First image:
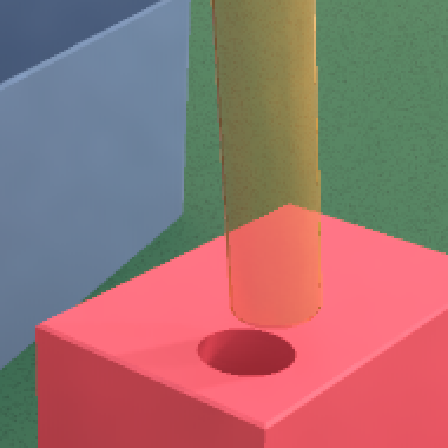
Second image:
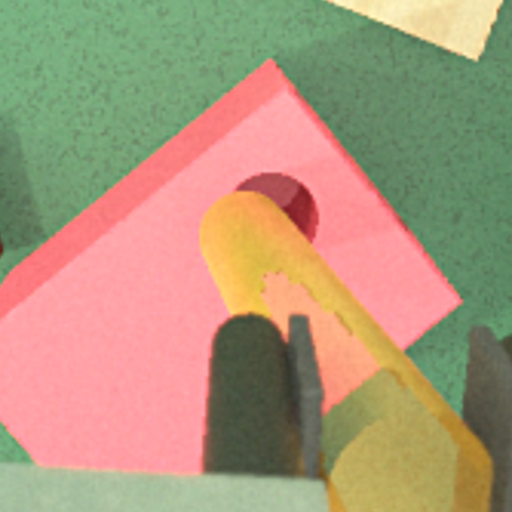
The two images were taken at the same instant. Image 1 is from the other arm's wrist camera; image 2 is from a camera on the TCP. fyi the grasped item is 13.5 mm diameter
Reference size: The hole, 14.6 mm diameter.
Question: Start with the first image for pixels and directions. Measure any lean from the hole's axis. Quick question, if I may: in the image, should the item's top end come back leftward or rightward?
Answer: It should come back 6° rightward.

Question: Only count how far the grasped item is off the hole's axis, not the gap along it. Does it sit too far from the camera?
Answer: Yes.

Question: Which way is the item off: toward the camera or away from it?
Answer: Away from the camera, 2.4 mm.

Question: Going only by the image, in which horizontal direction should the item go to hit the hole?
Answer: Leftward

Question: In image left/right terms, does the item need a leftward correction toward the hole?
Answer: Yes
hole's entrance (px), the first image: (246, 351)
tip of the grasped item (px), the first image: (276, 309)
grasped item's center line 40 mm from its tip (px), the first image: (264, 44)
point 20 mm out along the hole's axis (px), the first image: (254, 227)
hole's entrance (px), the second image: (271, 219)
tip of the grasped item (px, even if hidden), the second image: (243, 234)
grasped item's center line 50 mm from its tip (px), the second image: (294, 314)
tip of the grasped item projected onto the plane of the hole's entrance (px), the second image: (242, 227)
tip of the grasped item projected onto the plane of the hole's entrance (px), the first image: (273, 345)
